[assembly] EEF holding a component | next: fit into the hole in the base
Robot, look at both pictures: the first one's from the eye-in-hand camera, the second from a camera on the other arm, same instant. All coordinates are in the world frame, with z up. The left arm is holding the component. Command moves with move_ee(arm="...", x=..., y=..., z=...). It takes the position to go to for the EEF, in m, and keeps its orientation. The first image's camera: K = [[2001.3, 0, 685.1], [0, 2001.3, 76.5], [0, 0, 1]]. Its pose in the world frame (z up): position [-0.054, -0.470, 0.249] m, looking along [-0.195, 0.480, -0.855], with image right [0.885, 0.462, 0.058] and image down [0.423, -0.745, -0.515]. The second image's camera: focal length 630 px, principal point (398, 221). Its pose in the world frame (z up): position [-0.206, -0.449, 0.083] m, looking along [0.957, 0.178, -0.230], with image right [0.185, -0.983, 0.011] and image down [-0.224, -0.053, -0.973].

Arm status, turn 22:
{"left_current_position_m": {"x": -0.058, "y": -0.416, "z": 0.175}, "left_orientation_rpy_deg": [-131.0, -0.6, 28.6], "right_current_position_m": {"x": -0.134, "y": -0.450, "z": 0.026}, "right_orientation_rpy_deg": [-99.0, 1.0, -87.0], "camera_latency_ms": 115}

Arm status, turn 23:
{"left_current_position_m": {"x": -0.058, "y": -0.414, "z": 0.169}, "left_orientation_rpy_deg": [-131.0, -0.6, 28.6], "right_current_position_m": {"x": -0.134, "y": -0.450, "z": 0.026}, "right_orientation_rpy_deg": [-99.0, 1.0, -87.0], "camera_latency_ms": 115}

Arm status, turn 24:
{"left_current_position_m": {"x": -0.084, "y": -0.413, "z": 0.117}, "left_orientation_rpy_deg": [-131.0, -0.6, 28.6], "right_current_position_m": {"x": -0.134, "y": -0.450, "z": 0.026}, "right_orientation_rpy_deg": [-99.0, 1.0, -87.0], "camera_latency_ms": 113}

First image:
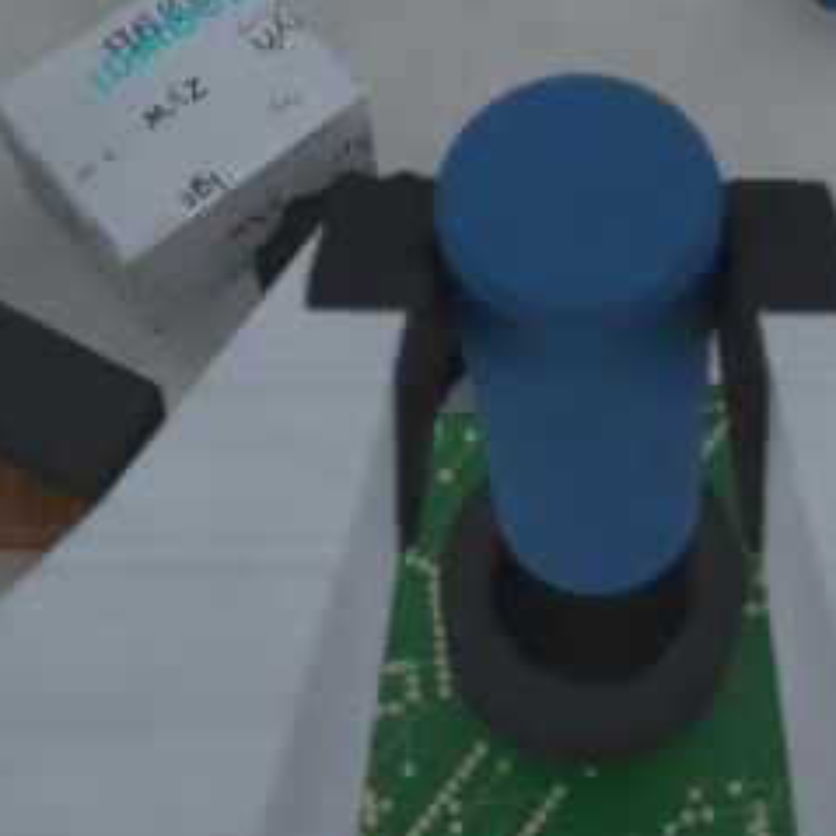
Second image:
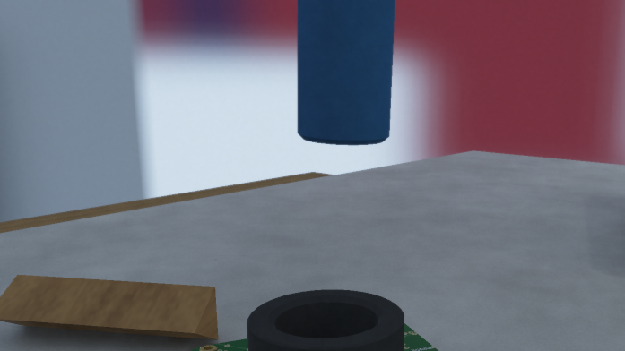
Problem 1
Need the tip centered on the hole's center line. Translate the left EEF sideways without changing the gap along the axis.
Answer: move_ee(arm="left", x=-0.086, y=-0.409, z=0.117)
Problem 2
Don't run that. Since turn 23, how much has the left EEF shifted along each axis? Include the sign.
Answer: {"x": -0.026, "y": 0.001, "z": -0.052}
